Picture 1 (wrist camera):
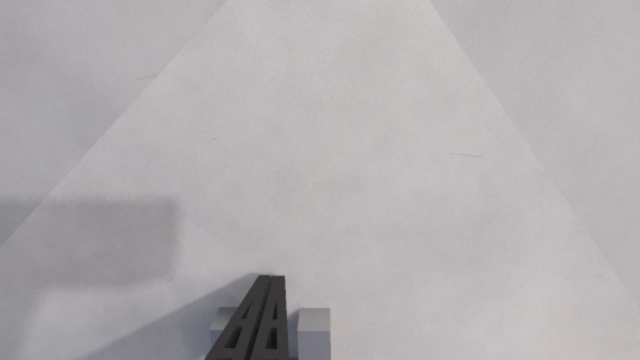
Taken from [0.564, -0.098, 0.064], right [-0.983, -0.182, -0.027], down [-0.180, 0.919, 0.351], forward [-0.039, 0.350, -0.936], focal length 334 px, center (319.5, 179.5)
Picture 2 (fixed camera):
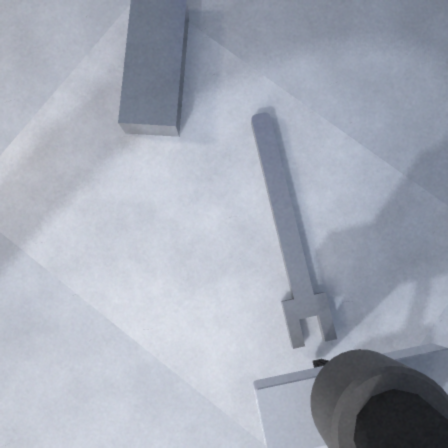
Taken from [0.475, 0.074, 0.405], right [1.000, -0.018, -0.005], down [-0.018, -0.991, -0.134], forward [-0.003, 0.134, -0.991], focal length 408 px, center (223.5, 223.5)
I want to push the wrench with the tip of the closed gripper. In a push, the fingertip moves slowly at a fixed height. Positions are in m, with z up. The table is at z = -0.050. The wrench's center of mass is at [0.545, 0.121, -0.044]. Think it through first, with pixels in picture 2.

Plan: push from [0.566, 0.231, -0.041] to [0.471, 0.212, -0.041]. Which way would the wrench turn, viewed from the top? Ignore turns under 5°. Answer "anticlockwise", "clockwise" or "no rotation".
Center of mass: [288, 235]
Path: [303, 138] to [220, 155]
Looking along the push, its line passes 0.104 m right of the center of mass.
Pushing on the right turns it counterclockwise.
Answer: anticlockwise
